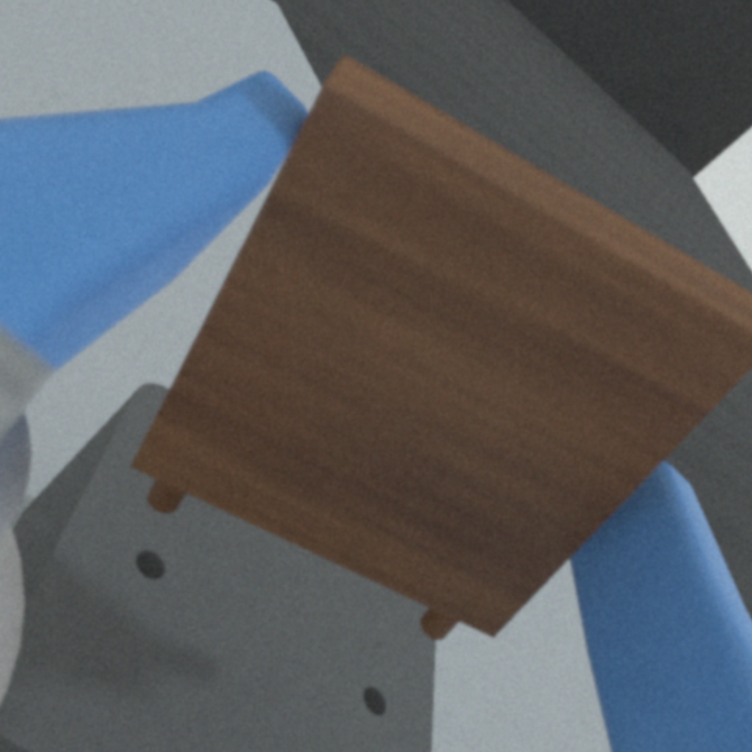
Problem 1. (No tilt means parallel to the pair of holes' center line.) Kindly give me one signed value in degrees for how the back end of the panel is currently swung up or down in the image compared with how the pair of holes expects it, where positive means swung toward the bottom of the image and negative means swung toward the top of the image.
-10°
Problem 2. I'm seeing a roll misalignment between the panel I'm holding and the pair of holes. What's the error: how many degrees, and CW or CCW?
3° CW
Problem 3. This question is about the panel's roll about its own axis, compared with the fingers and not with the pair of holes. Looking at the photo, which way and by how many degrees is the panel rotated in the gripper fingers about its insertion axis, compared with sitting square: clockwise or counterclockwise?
counterclockwise, 2°
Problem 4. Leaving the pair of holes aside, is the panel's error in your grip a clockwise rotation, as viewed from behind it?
No
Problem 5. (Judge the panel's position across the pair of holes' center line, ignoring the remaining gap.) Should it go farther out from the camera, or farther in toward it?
Farther out from the camera, 4.3 mm.
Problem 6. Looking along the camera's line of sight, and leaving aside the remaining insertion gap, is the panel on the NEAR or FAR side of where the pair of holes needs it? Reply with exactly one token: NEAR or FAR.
NEAR
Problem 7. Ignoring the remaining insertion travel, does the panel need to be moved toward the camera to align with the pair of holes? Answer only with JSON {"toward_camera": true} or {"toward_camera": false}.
{"toward_camera": false}
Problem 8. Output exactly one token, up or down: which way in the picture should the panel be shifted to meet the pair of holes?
down
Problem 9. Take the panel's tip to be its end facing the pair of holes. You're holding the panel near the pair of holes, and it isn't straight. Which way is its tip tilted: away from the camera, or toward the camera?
away
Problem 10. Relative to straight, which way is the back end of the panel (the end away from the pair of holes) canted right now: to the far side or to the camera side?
Camera side
